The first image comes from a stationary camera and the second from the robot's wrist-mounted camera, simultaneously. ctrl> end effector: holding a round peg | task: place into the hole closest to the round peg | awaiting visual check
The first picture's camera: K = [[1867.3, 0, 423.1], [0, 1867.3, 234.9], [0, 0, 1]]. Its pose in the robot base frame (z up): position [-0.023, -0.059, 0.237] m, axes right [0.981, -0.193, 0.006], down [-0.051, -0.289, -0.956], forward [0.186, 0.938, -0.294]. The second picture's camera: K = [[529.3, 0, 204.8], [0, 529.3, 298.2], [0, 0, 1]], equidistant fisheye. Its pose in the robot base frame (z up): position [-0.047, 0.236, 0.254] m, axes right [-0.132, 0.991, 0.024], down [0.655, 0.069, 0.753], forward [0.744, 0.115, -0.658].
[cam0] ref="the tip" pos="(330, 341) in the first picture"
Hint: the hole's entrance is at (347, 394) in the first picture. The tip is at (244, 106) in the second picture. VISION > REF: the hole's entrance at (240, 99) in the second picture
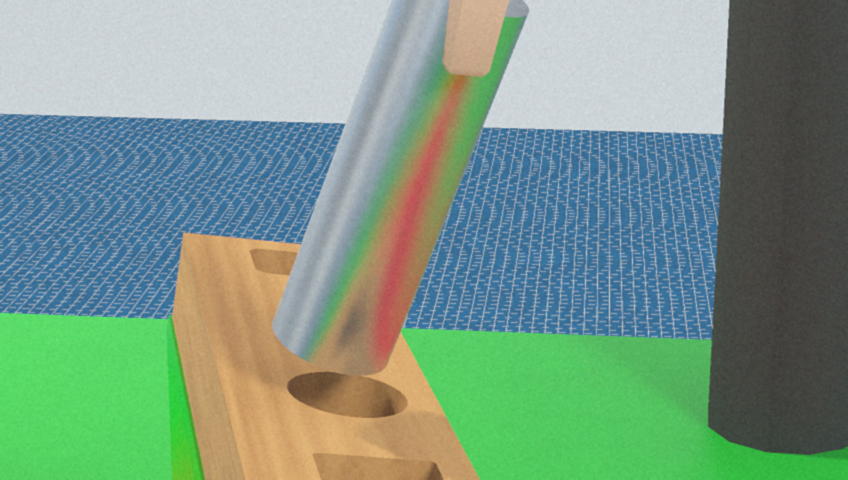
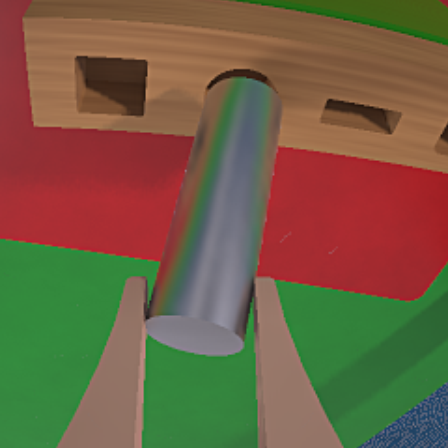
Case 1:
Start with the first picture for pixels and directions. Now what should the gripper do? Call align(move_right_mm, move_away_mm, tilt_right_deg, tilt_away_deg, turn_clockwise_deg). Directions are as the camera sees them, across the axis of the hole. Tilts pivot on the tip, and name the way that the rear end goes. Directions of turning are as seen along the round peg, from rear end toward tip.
align(4.6, 1.3, -11, 8, 0)
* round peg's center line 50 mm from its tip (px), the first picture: (423, 99)
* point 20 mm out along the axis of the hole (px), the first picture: (363, 292)
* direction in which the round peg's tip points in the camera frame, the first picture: [-0.34, 0.86, 0.38]
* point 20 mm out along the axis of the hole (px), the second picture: (244, 140)
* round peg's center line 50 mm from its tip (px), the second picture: (211, 253)
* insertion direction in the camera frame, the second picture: [0.00, -0.85, 0.53]
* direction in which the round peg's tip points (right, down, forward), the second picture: [0.19, -0.89, 0.41]
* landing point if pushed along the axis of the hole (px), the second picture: (242, 86)
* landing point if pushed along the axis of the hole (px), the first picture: (322, 392)

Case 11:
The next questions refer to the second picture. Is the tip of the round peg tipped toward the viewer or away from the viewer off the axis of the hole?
toward

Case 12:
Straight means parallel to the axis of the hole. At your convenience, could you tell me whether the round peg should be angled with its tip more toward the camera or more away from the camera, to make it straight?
Away
